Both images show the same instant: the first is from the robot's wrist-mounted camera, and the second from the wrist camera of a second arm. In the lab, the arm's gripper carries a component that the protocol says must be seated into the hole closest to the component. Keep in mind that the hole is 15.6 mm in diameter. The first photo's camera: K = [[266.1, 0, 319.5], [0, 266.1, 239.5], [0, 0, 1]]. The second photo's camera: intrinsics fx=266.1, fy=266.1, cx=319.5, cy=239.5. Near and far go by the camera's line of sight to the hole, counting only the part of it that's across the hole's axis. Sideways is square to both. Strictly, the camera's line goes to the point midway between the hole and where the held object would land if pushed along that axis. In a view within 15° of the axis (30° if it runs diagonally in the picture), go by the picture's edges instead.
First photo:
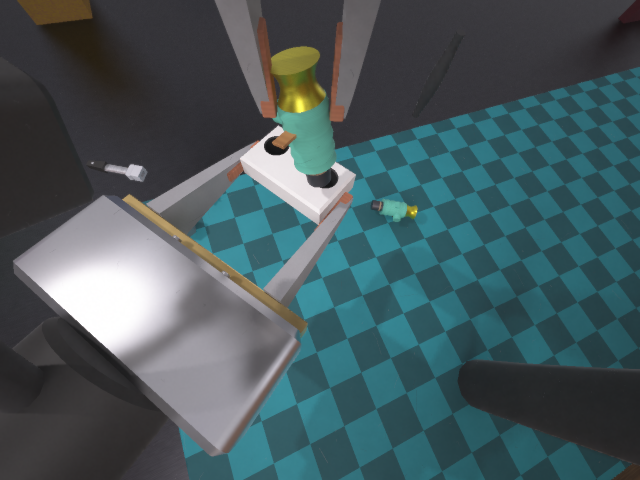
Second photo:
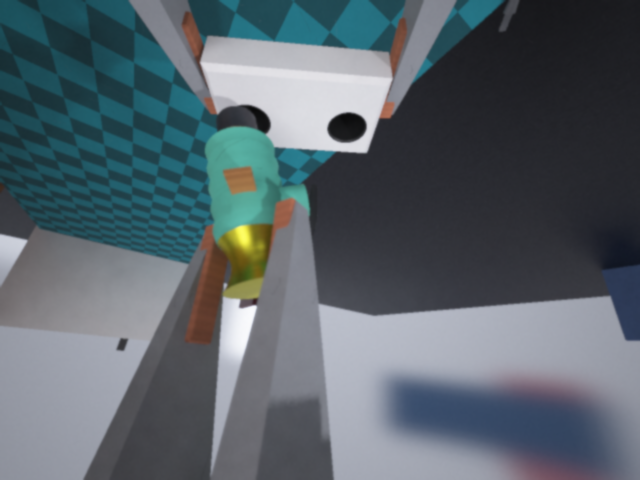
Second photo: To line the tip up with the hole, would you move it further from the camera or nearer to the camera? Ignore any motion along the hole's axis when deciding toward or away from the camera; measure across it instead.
Further
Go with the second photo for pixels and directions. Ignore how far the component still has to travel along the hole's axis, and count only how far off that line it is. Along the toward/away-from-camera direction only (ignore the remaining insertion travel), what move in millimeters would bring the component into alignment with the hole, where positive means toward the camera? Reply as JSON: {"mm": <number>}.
{"mm": -8.4}
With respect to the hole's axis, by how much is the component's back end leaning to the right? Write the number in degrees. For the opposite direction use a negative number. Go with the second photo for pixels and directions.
13
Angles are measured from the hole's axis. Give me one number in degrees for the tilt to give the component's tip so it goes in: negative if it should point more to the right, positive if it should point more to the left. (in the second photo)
-13°
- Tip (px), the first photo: (319, 179)
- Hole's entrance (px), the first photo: (325, 177)
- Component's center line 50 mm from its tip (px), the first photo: (301, 96)
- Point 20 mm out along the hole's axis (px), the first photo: (326, 155)
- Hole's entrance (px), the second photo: (250, 121)
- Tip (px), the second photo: (236, 121)
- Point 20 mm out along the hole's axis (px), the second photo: (244, 159)
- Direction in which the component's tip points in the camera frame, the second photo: [-0.23, -0.90, 0.37]
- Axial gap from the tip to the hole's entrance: 10.3 mm
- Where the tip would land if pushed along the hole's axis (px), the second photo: (239, 101)
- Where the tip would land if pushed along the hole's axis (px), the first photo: (318, 189)
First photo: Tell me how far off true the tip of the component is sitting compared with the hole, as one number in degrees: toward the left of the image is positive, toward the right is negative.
-12°
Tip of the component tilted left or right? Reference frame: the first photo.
Right
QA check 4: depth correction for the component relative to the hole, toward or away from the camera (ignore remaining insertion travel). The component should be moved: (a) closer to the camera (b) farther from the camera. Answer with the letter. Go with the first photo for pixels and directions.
b
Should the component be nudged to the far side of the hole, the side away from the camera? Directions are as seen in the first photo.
Yes
